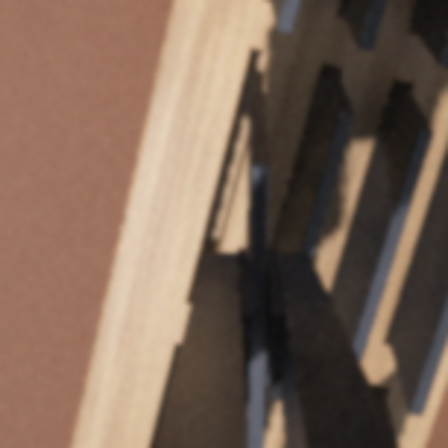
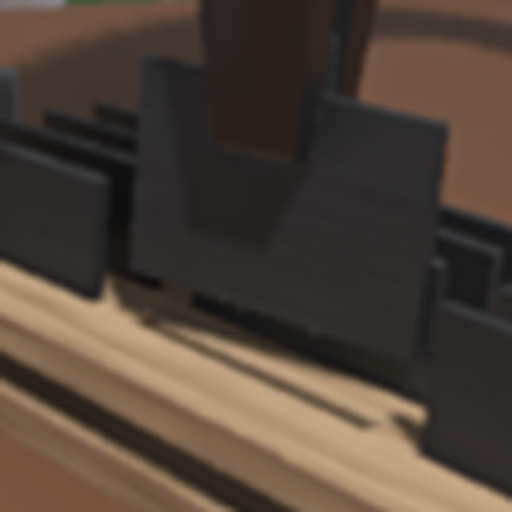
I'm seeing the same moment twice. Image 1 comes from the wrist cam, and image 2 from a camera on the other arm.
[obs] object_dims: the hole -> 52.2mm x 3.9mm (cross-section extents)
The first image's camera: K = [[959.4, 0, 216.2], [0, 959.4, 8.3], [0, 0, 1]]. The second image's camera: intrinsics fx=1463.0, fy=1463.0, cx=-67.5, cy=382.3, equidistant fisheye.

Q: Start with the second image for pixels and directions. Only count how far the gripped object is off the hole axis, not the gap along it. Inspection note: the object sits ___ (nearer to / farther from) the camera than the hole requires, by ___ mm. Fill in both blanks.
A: Farther from, 3.5 mm

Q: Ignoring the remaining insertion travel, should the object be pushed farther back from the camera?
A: No.

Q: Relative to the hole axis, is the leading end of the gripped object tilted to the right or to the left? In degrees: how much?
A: Left, 2 degrees

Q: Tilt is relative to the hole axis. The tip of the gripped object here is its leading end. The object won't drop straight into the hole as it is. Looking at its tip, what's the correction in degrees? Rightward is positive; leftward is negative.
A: +2°

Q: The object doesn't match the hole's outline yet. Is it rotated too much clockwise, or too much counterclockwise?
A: It's rotated too much counterclockwise.

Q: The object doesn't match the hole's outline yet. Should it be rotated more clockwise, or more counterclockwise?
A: It should be rotated more clockwise.

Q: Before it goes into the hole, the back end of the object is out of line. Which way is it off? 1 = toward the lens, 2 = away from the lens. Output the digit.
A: 1

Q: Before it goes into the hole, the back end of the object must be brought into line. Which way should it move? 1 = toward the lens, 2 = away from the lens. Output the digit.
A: 2

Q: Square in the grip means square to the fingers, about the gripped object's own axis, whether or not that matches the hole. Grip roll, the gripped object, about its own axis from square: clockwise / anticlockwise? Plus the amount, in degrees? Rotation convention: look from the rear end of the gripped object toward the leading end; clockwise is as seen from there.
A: 0 degrees

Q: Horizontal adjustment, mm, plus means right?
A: -2.8 mm

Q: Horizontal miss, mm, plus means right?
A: 2.8 mm
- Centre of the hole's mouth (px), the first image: (227, 182)
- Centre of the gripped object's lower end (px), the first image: (253, 204)
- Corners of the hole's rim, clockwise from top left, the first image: (251, 47), (272, 52), (205, 307), (186, 303)
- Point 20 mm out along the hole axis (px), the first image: (229, 236)
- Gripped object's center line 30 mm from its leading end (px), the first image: (257, 307)
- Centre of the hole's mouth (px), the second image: (244, 367)
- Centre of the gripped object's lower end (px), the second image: (266, 312)
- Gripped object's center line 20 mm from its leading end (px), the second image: (279, 185)
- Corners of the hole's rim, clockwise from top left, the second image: (125, 319), (144, 314), (380, 423), (361, 429)
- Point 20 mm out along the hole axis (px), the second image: (253, 239)
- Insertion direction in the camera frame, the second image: [0.01, 0.92, 0.38]
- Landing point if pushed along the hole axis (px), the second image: (263, 360)
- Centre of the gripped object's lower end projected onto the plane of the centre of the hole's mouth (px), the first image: (252, 185)
